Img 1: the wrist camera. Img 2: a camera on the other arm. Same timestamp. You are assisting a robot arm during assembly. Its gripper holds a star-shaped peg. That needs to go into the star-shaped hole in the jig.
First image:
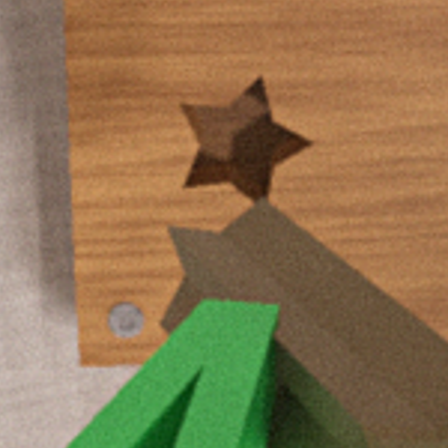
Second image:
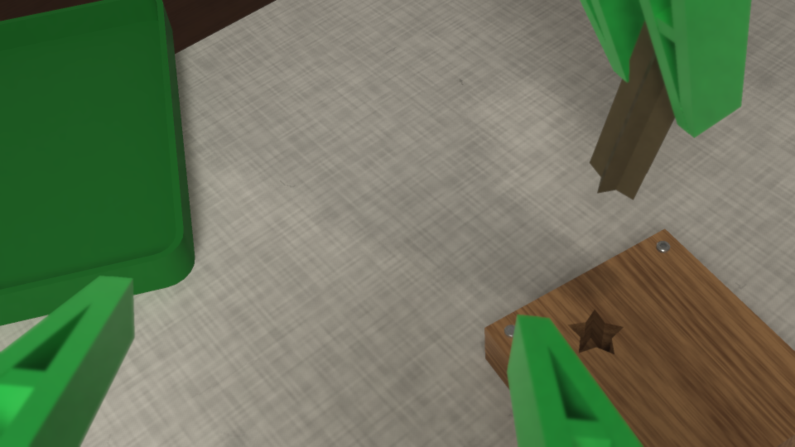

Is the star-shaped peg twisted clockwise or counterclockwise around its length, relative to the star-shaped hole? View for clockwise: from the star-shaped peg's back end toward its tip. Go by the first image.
Clockwise
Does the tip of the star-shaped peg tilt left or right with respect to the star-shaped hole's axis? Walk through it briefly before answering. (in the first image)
Tip at [229, 274]
30 mm back along its center line: [322, 366]
If it were straight, that would be at [219, 368]
The difference has a component of 102.8 px right
At about 14.76 px/mm, that's 102.8 / 14.76 = 7.0 mm
Its back end leans asin(7.0 / 30) = 13° that way, so its tip points left
Answer: Left
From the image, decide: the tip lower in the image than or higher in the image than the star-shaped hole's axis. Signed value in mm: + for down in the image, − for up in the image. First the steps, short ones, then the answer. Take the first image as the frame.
Tip at [229, 274], star-shaped hole at [240, 144]
Gap along the axis ≈ 65.3 mm
Pushed straight in, it lands at [242, 150]
Its miss has a component of 5.6 px down in the image
Scale that way ≈ 8.76 px/mm
Offset = 5.6 / 8.76 = 0.6 mm
Answer: 0.6
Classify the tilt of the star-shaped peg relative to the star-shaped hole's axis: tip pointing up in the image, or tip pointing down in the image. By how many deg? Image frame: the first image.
Up, 1°
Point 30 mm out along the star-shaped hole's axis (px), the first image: [235, 191]
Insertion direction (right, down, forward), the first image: [-0.14, -0.16, 0.98]
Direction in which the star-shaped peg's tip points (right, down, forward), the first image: [-0.36, -0.16, 0.92]
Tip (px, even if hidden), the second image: [616, 177]
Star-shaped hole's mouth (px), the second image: [595, 333]
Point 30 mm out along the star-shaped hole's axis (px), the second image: [605, 269]
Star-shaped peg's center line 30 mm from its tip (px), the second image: [652, 98]
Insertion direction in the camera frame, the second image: [0.09, 0.64, 0.76]
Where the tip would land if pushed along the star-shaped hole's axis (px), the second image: [594, 334]
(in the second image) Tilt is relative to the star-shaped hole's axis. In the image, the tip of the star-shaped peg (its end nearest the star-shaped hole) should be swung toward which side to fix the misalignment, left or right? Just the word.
right
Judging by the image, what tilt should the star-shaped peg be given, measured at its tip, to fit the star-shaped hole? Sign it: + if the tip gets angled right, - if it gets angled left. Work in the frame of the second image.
9°
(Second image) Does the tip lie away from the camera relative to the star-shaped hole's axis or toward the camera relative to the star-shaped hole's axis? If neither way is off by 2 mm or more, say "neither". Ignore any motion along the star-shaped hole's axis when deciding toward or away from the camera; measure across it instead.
neither
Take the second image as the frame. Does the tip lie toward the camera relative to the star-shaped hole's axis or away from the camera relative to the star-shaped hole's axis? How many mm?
Toward, 0.6 mm
